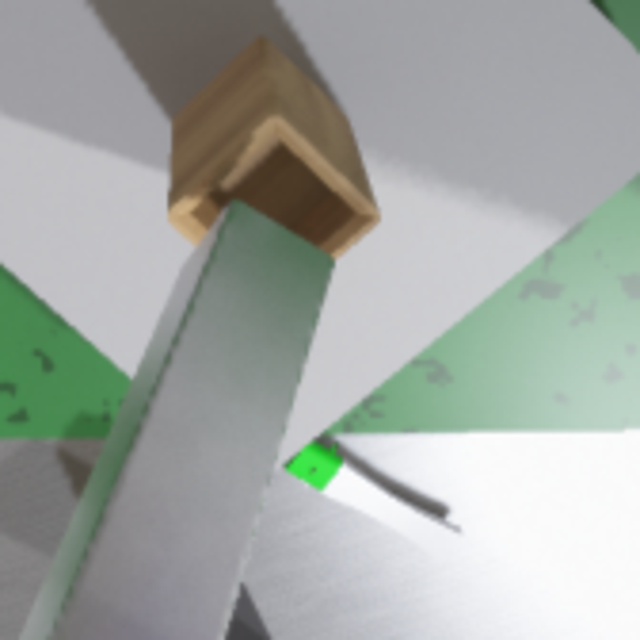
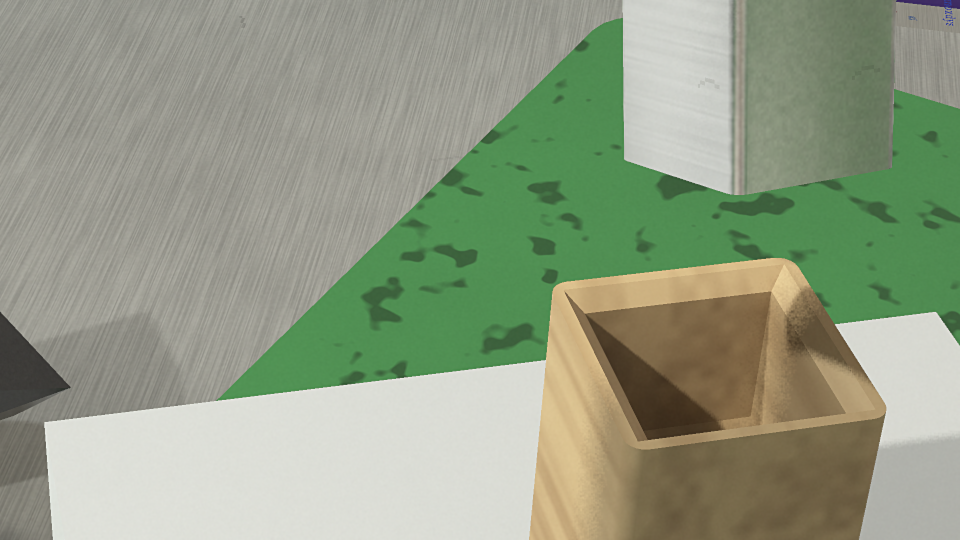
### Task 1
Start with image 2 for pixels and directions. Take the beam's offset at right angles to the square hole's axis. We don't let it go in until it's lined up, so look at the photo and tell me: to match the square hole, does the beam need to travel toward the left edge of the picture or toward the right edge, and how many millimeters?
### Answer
Toward the left edge, 1.3 mm

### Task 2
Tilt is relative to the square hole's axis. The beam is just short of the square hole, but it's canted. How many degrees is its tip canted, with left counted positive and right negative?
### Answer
-8.1°

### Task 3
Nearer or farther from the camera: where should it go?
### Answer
nearer

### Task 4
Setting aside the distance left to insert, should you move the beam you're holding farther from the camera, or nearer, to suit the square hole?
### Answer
Nearer

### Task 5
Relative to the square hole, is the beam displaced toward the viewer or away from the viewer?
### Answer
Away from the viewer

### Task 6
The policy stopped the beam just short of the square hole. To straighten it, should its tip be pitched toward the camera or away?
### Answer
Its tip should be pitched away from the camera.

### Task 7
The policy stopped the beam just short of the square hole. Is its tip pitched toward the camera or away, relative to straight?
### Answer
Its tip is pitched toward the camera.
